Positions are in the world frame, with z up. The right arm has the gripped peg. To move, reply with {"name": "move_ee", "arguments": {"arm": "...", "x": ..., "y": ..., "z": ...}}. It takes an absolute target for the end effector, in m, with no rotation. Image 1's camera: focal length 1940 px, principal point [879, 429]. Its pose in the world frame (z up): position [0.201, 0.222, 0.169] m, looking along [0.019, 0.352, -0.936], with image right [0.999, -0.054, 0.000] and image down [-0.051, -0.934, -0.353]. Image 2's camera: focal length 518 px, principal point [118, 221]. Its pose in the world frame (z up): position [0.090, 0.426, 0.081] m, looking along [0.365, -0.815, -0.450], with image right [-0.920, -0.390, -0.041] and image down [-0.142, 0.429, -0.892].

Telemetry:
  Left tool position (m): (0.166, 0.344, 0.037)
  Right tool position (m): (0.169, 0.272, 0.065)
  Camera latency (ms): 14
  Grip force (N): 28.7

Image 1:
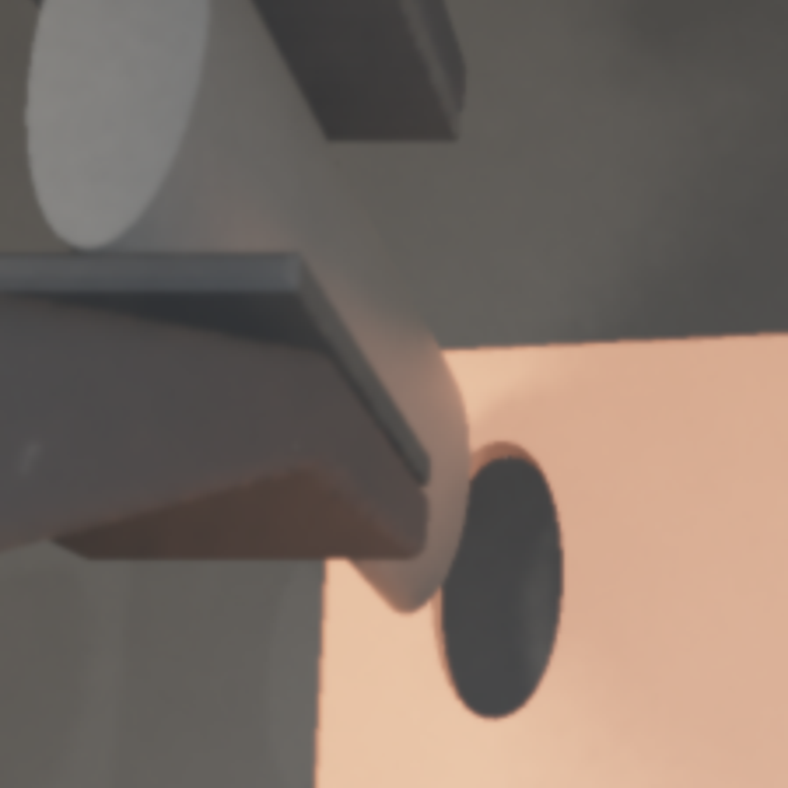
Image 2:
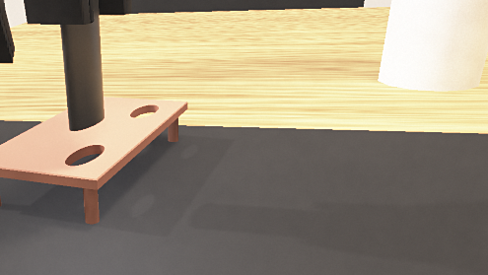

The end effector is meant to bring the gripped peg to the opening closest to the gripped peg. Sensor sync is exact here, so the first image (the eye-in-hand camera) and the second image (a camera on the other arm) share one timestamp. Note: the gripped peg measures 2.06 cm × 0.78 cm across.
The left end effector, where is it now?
(0.166, 0.344, 0.037)
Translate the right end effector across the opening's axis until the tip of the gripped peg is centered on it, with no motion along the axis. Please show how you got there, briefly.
Now at (0.169, 0.272, 0.065)
Move by (0.004, -0.004, 0.000)
x: 0.169 + 0.004 = 0.173
y: 0.272 - 0.004 = 0.268
z: 0.065 + 0.000 = 0.065
Answer: {"name": "move_ee", "arguments": {"arm": "right", "x": 0.173, "y": 0.268, "z": 0.065}}
